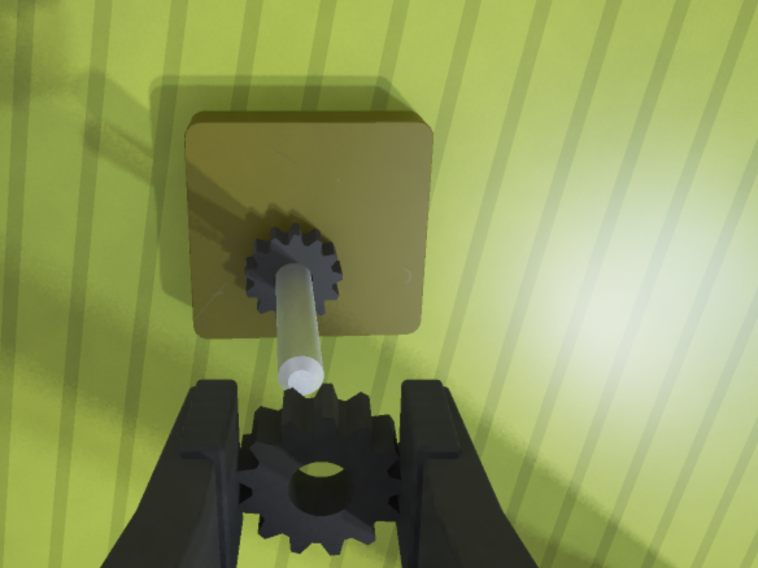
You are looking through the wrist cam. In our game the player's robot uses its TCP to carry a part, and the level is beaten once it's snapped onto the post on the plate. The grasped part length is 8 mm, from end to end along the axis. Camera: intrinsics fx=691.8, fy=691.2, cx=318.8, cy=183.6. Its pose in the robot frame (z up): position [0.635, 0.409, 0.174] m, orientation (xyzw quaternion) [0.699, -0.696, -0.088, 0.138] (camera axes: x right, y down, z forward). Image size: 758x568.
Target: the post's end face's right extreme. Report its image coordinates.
[314, 380]
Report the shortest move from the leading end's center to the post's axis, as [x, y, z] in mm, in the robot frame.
[-4.9, 1.9, 0.0]
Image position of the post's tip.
[301, 381]
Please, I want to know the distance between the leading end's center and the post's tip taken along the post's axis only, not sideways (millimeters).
25 mm
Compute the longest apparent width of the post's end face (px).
27 px
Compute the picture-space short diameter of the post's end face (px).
23 px
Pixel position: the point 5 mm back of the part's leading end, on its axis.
[321, 475]
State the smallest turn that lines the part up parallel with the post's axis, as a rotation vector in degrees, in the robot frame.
[4, 0, 0]
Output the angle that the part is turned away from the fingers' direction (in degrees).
0°
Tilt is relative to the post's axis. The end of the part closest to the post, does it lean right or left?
It leans right.
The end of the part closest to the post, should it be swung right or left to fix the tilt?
It should be swung left.
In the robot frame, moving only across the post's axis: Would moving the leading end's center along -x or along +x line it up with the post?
-x
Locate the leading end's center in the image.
[321, 451]
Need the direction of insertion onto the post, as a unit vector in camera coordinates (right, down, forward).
[-0.07, -0.32, 0.95]
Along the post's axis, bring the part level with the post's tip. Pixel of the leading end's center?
[311, 359]
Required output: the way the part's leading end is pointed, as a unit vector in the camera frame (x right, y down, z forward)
[0.00, -0.32, 0.95]
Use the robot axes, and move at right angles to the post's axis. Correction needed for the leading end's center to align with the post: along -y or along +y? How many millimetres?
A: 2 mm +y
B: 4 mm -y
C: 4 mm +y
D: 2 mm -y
A
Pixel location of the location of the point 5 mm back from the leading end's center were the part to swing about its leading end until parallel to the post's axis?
[323, 475]
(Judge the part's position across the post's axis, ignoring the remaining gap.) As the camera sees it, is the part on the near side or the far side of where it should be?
the near side
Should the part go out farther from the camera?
Yes
